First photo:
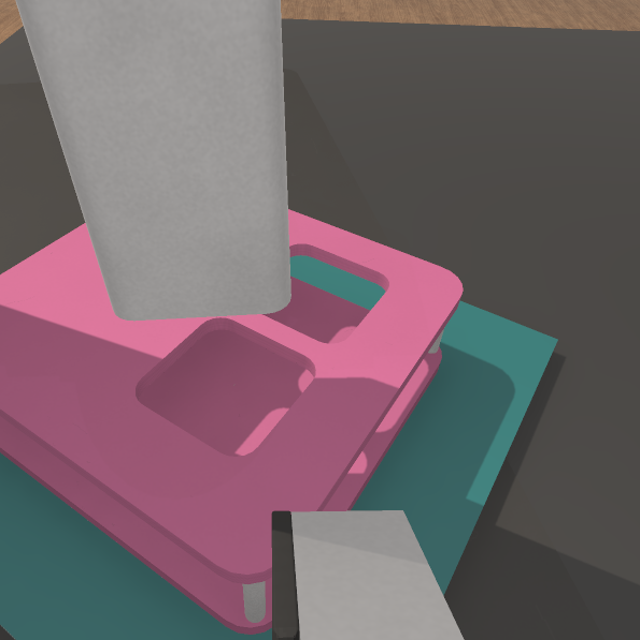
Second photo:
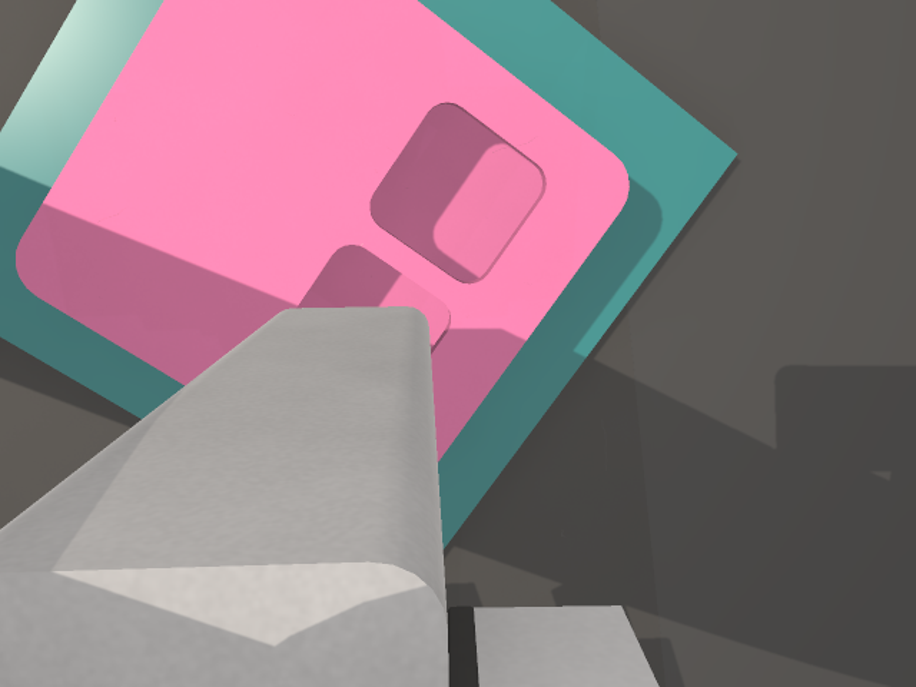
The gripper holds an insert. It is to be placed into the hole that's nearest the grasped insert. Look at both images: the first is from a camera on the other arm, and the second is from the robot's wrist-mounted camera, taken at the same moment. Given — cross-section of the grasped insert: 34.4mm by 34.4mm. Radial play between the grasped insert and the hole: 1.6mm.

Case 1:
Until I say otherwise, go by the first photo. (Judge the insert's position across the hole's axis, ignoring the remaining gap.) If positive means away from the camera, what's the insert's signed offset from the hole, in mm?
-3 mm
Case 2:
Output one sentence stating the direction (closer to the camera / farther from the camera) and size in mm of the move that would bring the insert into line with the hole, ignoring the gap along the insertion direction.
Move it 3 mm farther from the camera.
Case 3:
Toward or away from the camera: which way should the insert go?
Away from the camera
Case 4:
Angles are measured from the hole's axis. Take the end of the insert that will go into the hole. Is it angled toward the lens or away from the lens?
Toward the lens
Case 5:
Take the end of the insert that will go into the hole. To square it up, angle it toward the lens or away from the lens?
Away from the lens
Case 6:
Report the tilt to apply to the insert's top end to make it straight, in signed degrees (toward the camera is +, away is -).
+2°
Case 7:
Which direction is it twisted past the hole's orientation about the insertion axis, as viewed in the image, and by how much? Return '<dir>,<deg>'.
counterclockwise,36
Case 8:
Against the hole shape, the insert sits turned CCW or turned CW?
CCW
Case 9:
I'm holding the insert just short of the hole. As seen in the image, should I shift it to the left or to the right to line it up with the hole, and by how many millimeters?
To the right, 3 mm
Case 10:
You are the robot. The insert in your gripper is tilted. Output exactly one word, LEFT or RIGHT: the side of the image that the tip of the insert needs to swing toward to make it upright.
LEFT
